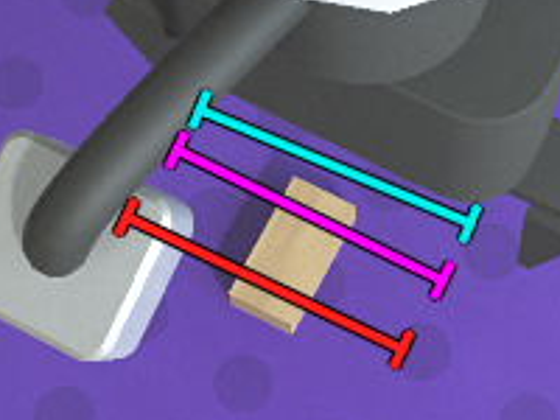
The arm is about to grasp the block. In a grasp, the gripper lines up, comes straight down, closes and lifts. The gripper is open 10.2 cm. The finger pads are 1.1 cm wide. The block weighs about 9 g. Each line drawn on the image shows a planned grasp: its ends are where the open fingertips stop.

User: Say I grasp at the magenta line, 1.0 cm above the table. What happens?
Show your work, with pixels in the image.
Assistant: Open fingertips: [176, 150] and [442, 280]
Way in: clear.
The fingers overlap it by 0.3 cm from their tips.
Width at the pads: 2.2 cm
Once gripped, the pads press on it head-on.
Weight: about 9 g
Center of mass: [293, 255], 1.4 cm horizontally from the middle of where it's gripped
The pads can hold that.
Answer: It's held firmly, and lifts cleanly.
